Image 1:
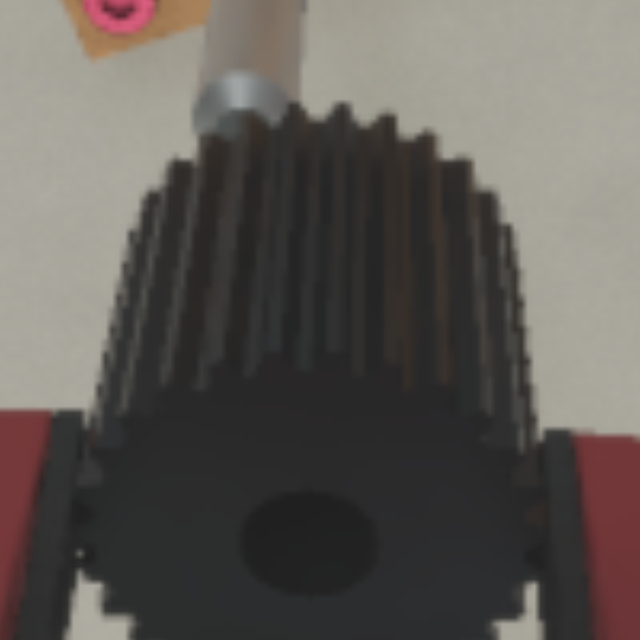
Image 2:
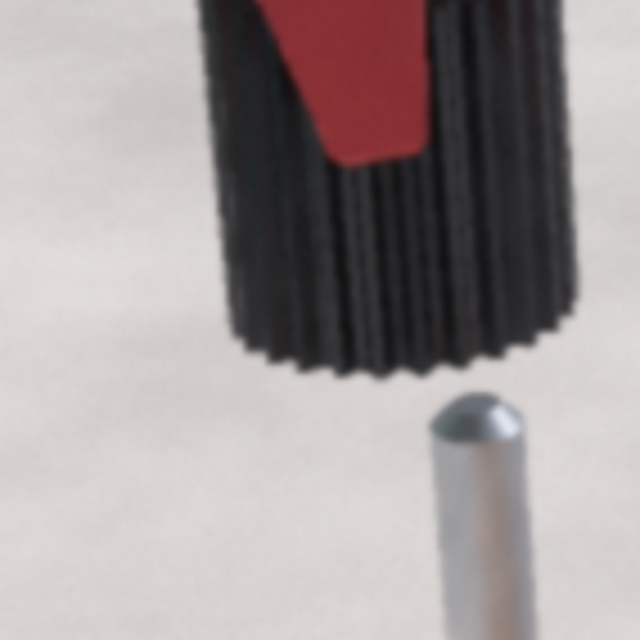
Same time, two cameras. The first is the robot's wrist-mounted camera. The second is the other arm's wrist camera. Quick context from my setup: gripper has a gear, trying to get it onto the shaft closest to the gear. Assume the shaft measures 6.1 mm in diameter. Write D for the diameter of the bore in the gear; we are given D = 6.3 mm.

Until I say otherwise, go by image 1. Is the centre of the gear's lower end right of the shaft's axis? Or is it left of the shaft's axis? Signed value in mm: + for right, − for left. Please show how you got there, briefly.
Leading end at (321, 279), shaft at (243, 133)
Gap along the axis ≈ 9.0 mm
Pushed straight on, it lands at (325, 195)
Its miss has a component of 86.1 px right
Scale that way ≈ 17.41 px/mm
Offset = 86.1 / 17.41 = 4.9 mm
Final answer: 4.9

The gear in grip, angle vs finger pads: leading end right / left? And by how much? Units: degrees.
0 deg

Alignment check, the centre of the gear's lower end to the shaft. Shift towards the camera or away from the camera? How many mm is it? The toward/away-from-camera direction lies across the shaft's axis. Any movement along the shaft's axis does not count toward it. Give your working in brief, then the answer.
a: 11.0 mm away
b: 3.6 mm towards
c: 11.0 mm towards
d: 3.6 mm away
Image 1: leading end at (321, 279), shaft at (243, 133)
Image 2: leading end at (404, 306), shaft at (475, 402)
Let g be the gap along the axis, d the offset away from image 1's camera, and s the offset to the right in image 1
s ≈ 4.9 mm
In image 1 it looks 7.2 mm out along the axis: 0.48 g + 0.88 d - 0.04 s = 7.2
In image 2 it looks 6.1 mm out along the axis: 0.91 g + 0.03 d - 0.42 s = 6.1
Solving: g = 8.8 mm, d = 3.6 mm
Final answer: b

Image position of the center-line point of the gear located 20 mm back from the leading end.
(310, 520)

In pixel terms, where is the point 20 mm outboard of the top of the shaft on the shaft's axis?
(220, 334)

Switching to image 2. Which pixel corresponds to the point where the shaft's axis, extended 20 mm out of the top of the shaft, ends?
(454, 105)

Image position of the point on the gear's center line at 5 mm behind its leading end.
(398, 229)

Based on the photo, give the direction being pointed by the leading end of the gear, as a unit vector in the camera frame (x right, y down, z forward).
[0.05, 0.95, 0.29]

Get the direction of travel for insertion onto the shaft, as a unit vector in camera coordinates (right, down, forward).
[0.05, 0.95, 0.30]

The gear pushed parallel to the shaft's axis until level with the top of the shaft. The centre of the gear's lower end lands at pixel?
(415, 440)

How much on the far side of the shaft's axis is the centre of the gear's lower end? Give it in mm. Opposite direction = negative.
-4.7

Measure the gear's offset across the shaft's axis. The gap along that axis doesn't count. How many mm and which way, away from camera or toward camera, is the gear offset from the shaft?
4.7 mm toward the camera.

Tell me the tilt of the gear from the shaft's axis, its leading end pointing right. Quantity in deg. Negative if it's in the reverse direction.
0
